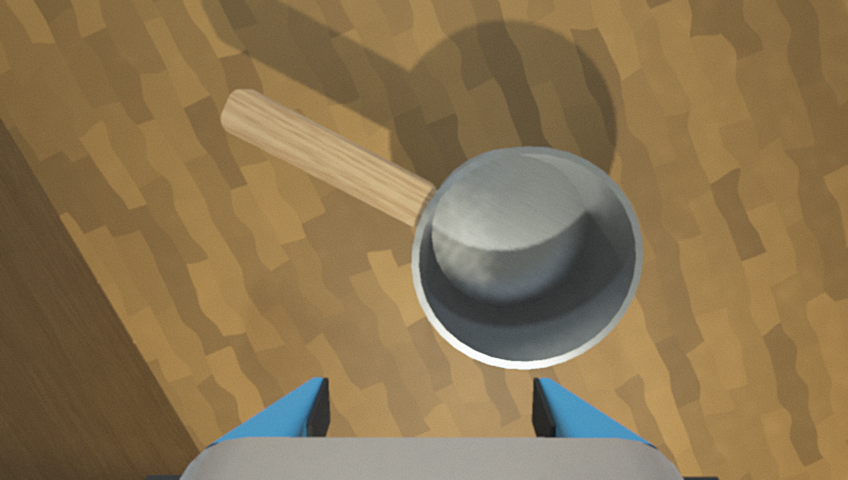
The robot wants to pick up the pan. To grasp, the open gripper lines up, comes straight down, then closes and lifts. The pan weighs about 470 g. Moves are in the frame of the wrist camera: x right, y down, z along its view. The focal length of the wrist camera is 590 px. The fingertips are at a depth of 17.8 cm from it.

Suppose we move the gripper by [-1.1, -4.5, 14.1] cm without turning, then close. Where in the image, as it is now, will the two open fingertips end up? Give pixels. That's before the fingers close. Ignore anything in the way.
[351, 246] and [464, 246]

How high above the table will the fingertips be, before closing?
4.4 cm

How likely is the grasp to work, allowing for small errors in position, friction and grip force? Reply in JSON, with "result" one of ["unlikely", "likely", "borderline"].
{"result": "likely"}

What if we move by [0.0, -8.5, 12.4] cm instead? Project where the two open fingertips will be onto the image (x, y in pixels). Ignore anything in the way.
[368, 168] and [487, 168]

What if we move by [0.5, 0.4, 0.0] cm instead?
[347, 413] and [550, 414]
